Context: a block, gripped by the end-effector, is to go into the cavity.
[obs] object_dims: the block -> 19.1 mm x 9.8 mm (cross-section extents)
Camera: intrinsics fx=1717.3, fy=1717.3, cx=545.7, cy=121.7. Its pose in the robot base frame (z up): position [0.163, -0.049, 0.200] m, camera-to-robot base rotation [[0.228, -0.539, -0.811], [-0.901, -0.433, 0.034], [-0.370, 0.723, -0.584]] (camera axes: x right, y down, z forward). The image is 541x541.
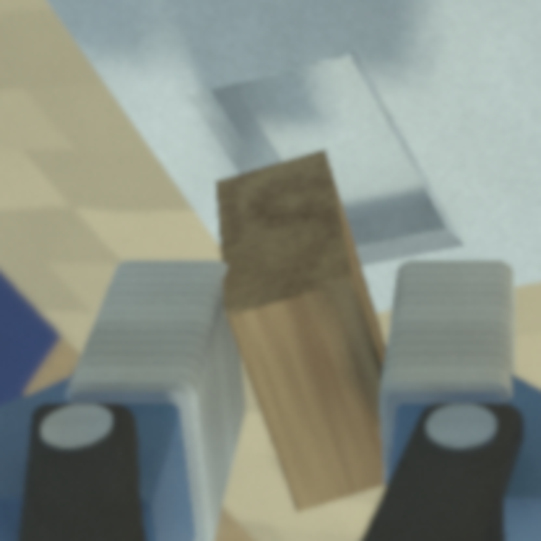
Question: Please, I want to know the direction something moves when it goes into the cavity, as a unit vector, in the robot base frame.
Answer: [-0.19, 0.28, -0.94]
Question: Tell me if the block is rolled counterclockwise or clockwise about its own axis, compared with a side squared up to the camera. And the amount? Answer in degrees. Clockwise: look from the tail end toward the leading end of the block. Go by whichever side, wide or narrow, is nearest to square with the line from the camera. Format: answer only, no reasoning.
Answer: counterclockwise, 8°
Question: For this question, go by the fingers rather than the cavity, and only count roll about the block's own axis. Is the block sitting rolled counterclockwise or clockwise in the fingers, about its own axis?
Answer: counterclockwise
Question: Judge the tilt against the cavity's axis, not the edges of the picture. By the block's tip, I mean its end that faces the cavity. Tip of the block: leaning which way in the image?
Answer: Left
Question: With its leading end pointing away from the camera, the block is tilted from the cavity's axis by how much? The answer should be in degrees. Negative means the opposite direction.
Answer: 23
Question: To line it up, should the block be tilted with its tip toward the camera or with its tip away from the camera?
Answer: Tilt it 23° with its tip toward the camera.
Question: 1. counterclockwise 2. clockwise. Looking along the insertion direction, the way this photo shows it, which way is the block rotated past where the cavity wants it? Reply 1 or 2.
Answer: 2
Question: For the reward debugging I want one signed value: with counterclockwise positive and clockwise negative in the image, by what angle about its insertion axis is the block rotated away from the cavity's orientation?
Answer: -8°
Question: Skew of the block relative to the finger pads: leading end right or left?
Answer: left
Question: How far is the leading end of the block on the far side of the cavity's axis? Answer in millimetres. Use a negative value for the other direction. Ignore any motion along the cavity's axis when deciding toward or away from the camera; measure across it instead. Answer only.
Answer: -0.3
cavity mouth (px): [330, 172]
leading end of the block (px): [300, 256]
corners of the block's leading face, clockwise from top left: [214, 179], [325, 147], [381, 329], [277, 360]
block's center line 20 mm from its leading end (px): [320, 375]
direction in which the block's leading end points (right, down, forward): [-0.20, -0.39, 0.90]
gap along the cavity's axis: 11.0 mm
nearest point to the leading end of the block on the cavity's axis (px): [312, 261]
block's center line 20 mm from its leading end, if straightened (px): [261, 444]
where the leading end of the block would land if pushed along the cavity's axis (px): [319, 167]
